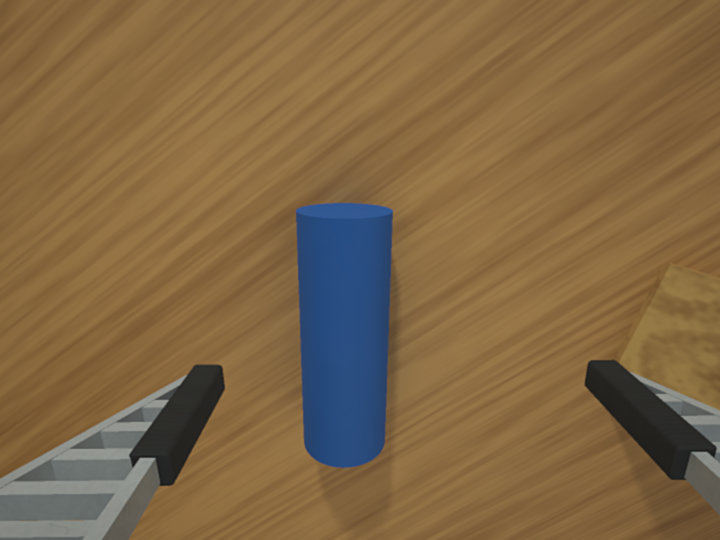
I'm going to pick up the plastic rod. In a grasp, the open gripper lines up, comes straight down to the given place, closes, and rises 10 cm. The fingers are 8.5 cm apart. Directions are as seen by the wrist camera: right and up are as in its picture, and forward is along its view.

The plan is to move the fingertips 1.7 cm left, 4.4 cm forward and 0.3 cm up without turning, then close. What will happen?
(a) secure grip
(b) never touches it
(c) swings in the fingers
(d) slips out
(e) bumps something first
a

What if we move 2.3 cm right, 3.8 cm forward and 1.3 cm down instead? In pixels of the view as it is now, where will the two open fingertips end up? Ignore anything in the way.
[333, 386] and [592, 383]

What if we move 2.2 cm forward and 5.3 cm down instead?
[249, 538] and [543, 535]

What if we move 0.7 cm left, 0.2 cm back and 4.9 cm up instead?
[189, 165] and [556, 161]

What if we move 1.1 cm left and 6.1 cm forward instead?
[247, 336] and [470, 333]

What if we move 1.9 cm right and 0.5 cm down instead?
[306, 399] and [666, 394]

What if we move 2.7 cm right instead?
[338, 376] and [698, 372]

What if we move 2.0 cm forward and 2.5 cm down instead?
[247, 444] and [546, 441]

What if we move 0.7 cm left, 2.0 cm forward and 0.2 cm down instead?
[223, 366] and [522, 362]
